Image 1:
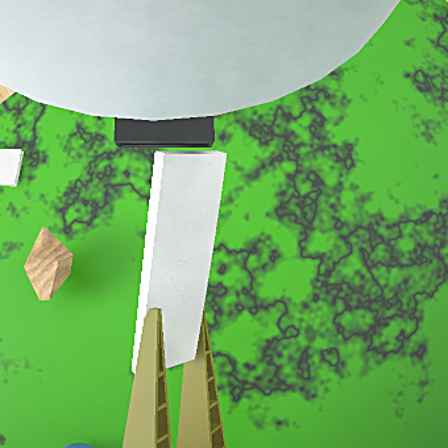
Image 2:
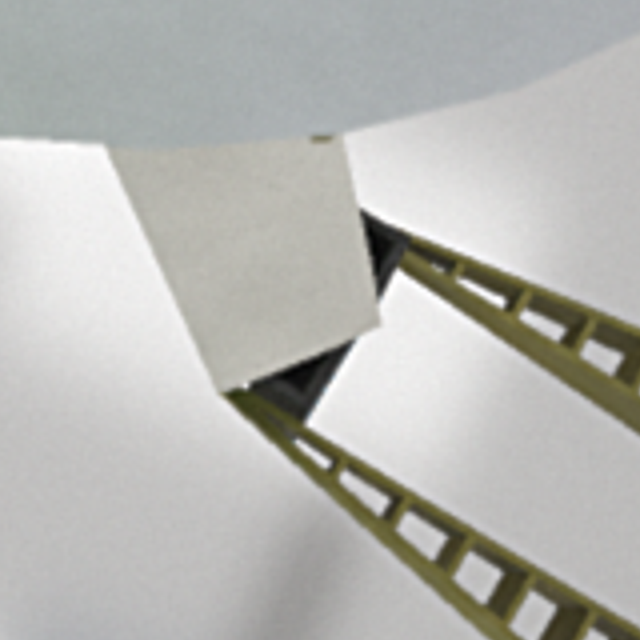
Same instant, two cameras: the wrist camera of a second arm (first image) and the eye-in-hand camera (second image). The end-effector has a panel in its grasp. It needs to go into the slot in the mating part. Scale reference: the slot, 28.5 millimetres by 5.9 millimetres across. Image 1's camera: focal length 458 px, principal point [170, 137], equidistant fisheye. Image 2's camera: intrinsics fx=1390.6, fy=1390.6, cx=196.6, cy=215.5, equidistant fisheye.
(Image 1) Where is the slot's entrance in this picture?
[164, 145]
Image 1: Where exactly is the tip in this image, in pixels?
[192, 152]
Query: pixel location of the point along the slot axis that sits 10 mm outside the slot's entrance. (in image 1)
[164, 174]
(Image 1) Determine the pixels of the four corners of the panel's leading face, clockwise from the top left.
[155, 150], [217, 150], [226, 153], [163, 153]
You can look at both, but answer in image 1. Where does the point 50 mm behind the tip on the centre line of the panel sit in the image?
[175, 286]
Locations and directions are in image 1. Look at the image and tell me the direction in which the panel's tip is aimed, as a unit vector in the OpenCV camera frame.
[0.12, -0.99, -0.12]
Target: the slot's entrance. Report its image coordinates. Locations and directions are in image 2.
[332, 305]
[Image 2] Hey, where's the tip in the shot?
[295, 348]
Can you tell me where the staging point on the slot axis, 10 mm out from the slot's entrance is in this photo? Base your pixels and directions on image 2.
[338, 289]
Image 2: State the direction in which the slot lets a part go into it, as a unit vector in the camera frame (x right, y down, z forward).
[0.01, 0.30, 0.95]
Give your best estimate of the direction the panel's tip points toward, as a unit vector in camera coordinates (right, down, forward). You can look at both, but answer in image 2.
[0.21, 0.54, 0.82]
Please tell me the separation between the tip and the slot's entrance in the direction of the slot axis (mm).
2.1 mm
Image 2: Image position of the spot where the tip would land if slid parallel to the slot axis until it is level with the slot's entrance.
[294, 351]
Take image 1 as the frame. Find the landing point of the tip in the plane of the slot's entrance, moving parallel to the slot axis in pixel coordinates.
[192, 145]
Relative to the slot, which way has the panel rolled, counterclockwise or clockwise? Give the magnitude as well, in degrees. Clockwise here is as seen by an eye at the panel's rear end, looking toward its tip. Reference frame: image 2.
Clockwise, 37 degrees
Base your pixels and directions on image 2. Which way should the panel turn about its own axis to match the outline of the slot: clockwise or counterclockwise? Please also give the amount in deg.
Counterclockwise, 37 degrees
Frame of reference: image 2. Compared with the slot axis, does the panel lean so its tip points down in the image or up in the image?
Down
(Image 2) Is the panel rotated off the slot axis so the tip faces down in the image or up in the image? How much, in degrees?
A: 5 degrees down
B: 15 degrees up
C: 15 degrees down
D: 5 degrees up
C
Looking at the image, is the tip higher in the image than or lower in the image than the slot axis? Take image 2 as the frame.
Lower
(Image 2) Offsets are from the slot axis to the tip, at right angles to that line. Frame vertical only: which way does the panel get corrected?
Toward the top
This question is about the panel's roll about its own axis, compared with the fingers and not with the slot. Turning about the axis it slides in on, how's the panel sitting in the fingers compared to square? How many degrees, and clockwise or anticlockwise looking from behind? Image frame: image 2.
19 degrees anticlockwise
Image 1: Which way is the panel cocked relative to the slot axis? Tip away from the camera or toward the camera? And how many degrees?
Toward, 18 degrees
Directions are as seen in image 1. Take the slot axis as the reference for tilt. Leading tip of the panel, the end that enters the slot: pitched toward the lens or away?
Toward the lens
